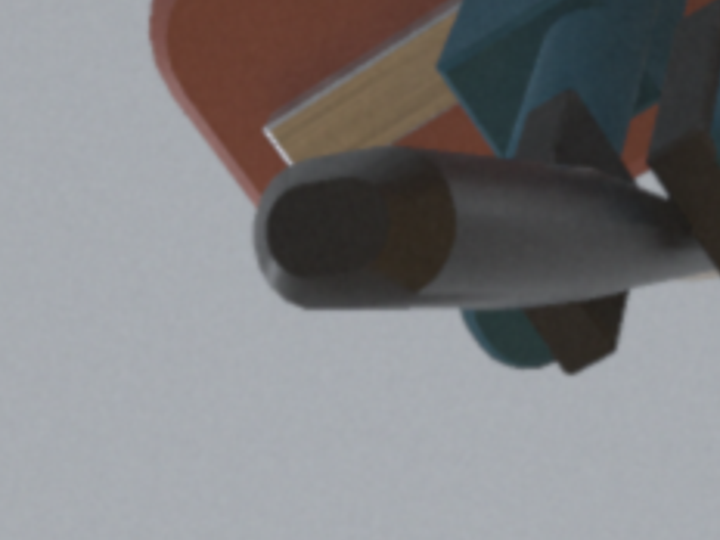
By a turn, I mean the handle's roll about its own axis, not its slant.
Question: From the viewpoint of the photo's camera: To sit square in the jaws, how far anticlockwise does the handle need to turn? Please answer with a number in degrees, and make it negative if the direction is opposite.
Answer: 20
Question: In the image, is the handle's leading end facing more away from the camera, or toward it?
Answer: toward
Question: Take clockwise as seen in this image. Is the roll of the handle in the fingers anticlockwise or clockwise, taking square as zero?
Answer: clockwise
